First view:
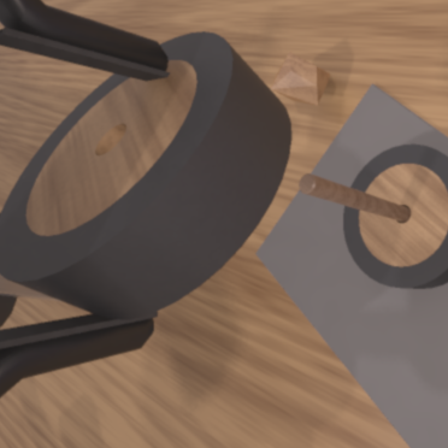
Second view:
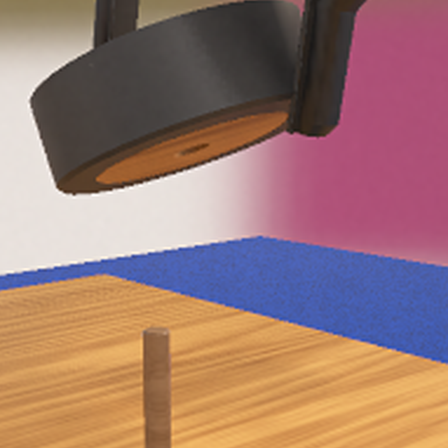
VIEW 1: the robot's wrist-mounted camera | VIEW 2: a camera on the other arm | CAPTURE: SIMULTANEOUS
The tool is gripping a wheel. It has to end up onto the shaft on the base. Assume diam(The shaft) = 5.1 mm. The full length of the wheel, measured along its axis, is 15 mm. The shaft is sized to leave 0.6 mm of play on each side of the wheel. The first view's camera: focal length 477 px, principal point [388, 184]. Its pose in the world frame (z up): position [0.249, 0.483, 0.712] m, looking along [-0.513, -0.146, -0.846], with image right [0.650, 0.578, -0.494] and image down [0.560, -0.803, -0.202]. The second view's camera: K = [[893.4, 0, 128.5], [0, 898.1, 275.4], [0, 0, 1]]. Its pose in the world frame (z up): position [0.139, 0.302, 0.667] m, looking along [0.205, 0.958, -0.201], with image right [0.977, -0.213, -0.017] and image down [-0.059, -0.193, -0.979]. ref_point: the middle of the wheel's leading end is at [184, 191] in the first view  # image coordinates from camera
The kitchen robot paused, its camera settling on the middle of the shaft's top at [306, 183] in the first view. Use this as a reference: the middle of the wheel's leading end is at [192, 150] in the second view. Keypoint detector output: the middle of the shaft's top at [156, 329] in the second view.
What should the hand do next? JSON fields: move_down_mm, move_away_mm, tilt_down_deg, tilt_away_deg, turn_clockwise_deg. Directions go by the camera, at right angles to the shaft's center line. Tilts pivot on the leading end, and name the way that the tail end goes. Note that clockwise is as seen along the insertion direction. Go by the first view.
{"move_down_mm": -8.2, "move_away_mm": 1.7, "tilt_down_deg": 21, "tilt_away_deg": -6, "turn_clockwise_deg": 0}
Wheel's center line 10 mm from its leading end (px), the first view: [138, 159]
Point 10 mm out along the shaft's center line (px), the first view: [277, 174]
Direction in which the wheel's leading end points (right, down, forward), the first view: [0.45, 0.55, 0.71]
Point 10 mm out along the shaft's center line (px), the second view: [155, 275]
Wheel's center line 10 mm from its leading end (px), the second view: [174, 93]
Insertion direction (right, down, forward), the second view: [0.02, 0.98, 0.20]
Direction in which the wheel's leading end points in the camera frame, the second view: [0.30, 0.95, -0.04]
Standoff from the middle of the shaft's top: 32.5 mm
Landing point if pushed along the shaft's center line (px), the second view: [192, 337]
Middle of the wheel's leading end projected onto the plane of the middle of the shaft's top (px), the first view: [301, 217]
